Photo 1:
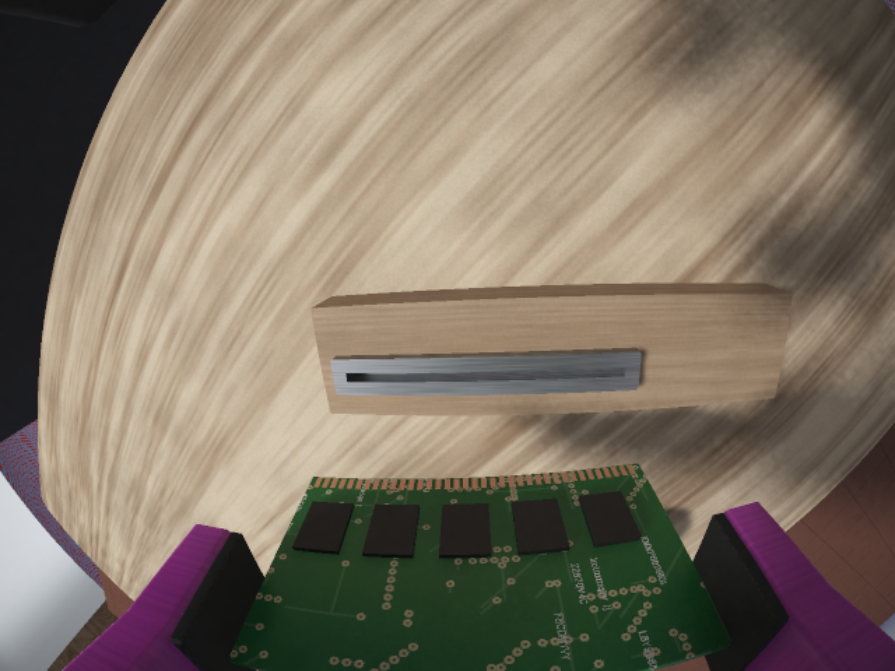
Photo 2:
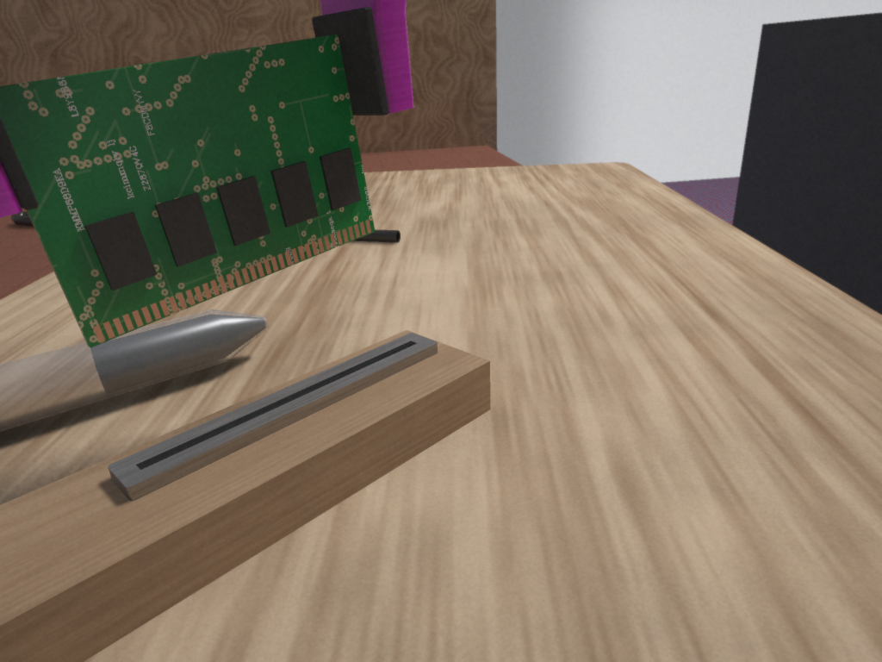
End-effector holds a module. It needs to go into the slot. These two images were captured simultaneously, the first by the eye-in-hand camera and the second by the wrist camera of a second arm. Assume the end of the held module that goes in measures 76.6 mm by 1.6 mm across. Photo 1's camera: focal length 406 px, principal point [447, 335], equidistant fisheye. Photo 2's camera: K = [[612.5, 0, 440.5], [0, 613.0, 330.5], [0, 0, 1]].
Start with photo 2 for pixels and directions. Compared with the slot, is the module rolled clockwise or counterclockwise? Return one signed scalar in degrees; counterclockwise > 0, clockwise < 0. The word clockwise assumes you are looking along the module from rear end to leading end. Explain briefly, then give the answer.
Across its leading end, its midline runs from [97, 344] to [369, 233]
Matched to the slot, that would run from [98, 344] to [367, 232]
So it's rolled about 1° clockwise
Answer: -1
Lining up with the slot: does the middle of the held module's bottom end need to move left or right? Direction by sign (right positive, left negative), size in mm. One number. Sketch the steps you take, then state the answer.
Leading end at [252, 280], slot at [299, 394]
Gap along the axis ≈ 26.3 mm
Pushed straight in, it lands at [269, 376]
Its miss has a component of 25.9 px left
Scale that way ≈ 4.1 px/mm
Offset = 25.9 / 4.1 = 6.3 mm
Answer: 6.3
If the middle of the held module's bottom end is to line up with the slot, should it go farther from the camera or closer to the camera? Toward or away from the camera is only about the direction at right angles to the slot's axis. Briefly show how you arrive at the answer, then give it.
Photo 2: leading end at [252, 280], slot at [299, 394]
Photo 1: leading end at [475, 479], slot at [482, 376]
Let g be the gap along the axis, d the offset away from photo 2's camera, and s the offset to the right in photo 2
s ≈ -6.3 mm
In photo 2 it looks 29.0 mm out along the axis: 0.88 g + 0.47 d + 0.01 s = 29.0
In photo 1 it looks 23.3 mm out along the axis: 0.41 g + 0.87 d - 0.27 s = 23.3
Solving: g = 26.4 mm, d = 12.4 mm
Answer: Closer
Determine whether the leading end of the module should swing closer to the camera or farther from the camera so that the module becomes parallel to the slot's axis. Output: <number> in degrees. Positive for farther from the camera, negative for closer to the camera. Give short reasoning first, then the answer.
If it were straight, the module would be seen about 73° from end-on
It's seen about 71° from end-on
Its rear end leans 73 - 71 = 2° closer to the camera, so its leading end points farther from the camera
Answer: -2
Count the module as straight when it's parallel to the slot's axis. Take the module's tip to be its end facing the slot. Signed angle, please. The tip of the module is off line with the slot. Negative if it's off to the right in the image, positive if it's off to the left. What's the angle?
-6°
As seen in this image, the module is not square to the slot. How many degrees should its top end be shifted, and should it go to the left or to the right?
6 degrees, to the right
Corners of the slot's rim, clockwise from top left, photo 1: [347, 373], [623, 367], [622, 376], [349, 382]
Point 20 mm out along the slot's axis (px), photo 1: [476, 412]
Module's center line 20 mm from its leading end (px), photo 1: [478, 545]
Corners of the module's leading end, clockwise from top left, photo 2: [96, 343], [367, 232], [370, 233], [98, 345]
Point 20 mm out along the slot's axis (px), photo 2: [287, 318]
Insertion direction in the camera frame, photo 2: [0.04, 0.91, 0.40]
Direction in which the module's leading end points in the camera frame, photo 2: [0.13, 0.88, 0.45]
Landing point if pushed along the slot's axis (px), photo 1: [483, 421]
